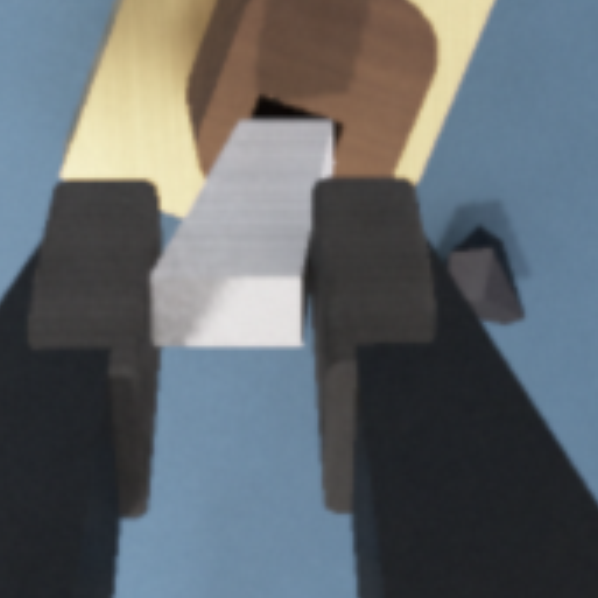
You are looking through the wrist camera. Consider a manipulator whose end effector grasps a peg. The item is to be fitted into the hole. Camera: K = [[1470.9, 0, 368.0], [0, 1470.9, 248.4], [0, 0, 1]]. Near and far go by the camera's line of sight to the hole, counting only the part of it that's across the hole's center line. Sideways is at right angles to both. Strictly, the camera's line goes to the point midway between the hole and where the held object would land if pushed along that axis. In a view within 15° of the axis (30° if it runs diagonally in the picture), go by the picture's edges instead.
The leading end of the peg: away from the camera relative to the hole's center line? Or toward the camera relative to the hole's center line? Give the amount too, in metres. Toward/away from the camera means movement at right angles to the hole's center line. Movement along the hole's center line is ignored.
0.002 m toward

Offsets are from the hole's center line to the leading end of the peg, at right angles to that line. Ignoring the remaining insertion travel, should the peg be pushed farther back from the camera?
Yes.

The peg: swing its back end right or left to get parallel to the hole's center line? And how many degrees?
7° right

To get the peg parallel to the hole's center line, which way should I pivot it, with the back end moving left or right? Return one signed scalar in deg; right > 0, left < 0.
7

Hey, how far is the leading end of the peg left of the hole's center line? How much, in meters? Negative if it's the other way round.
0.002

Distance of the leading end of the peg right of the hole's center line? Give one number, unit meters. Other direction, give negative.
-0.002

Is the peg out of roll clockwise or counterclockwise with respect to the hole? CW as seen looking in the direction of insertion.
Counterclockwise

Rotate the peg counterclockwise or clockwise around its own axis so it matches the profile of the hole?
Clockwise

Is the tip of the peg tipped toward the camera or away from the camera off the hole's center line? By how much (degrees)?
8° away

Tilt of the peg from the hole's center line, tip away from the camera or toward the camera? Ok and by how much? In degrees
8° away
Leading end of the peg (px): (286, 142)
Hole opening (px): (294, 129)
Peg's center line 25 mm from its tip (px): (271, 183)
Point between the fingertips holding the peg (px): (237, 246)
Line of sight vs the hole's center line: 16°
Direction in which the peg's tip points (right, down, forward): [0.01, -0.25, 0.97]
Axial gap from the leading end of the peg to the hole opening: 0.010 m
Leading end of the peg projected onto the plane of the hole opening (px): (278, 122)
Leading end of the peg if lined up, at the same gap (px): (303, 149)
